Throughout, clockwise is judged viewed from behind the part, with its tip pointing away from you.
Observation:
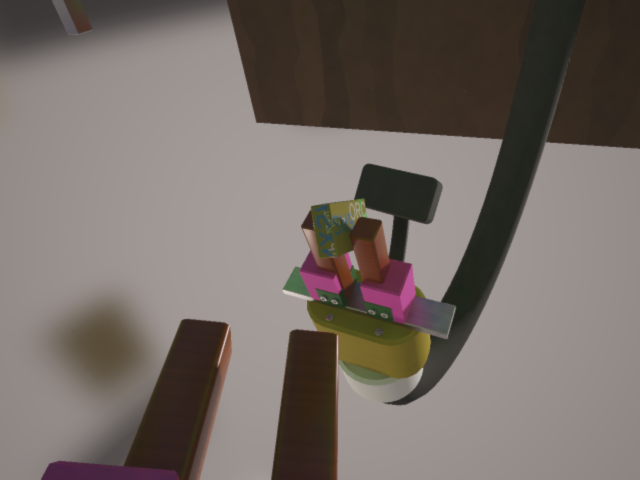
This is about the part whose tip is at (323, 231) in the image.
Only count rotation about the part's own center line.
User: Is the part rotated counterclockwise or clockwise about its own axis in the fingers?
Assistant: clockwise
